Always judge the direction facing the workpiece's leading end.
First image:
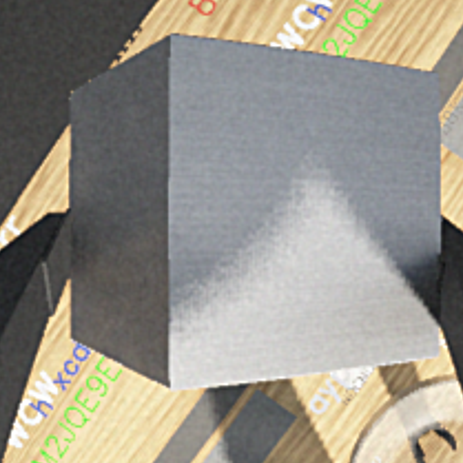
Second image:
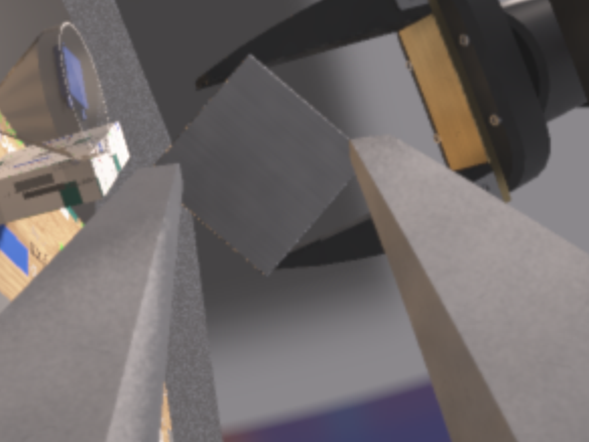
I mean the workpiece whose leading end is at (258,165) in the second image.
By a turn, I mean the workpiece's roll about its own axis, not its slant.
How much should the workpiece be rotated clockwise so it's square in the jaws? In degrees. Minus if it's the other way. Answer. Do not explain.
29
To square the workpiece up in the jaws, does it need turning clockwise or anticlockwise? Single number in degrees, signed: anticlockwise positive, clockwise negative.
-29
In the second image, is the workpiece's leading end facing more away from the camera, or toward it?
Toward
